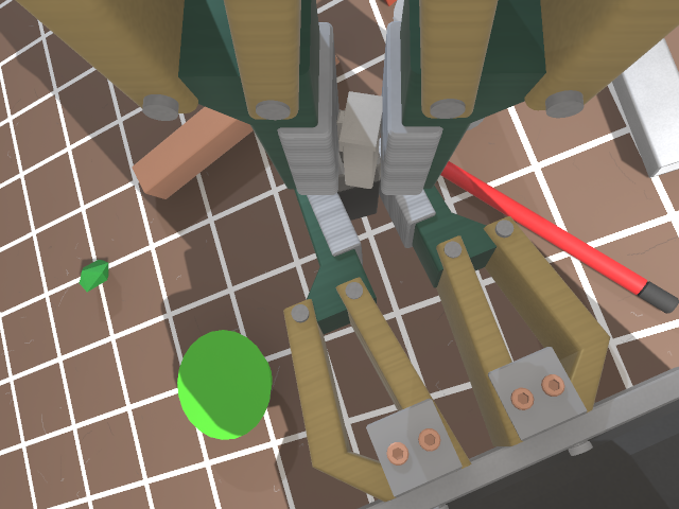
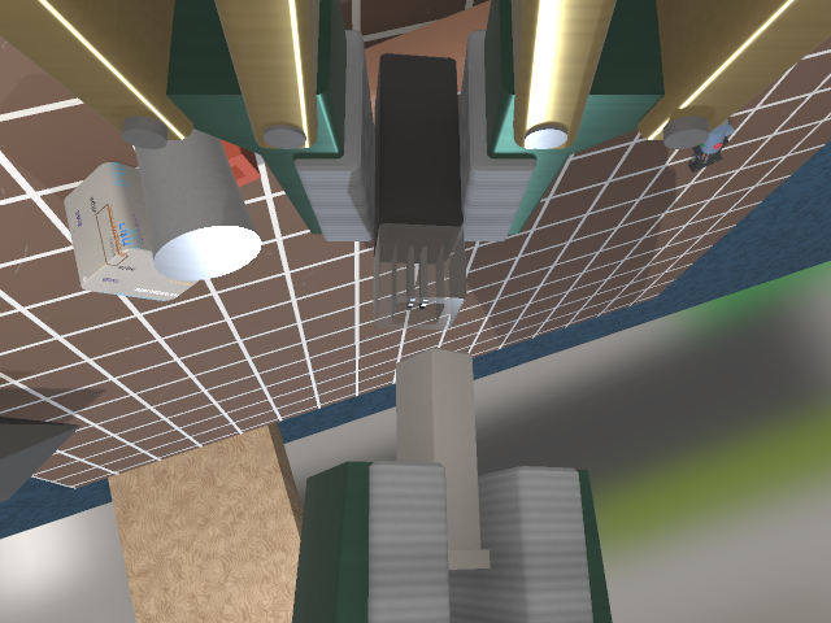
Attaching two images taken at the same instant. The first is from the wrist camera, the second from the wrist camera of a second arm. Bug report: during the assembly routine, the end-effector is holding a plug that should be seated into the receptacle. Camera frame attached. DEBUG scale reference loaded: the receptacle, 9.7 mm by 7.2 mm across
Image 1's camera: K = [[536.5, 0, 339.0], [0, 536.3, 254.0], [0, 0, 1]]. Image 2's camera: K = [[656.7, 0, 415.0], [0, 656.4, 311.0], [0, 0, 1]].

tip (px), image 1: (361, 169)
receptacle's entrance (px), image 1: (351, 144)
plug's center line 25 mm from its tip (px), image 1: (362, 120)
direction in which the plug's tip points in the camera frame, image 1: [0.04, 0.22, 0.97]
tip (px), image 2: (433, 358)
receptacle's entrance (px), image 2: (417, 314)
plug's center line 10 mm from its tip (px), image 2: (435, 434)
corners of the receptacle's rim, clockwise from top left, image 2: (397, 302), (446, 303), (436, 324), (391, 323)
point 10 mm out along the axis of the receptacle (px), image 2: (418, 378)
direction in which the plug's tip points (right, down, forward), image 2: [-0.02, -0.94, 0.34]
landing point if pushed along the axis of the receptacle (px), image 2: (431, 286)
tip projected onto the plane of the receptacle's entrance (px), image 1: (361, 184)
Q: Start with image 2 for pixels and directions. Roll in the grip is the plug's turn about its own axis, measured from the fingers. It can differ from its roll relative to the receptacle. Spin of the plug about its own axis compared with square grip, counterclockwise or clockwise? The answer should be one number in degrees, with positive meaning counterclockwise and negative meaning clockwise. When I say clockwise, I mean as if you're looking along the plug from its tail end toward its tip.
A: -10.0
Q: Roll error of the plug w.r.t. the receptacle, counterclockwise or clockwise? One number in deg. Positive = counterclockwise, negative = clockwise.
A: -26.0
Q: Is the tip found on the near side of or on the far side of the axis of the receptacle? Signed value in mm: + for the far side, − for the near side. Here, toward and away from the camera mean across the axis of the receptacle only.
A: -11.2
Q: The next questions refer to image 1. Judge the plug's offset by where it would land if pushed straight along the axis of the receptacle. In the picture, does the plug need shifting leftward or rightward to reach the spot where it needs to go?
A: It needs shifting leftward.
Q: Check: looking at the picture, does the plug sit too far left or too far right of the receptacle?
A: Too far right
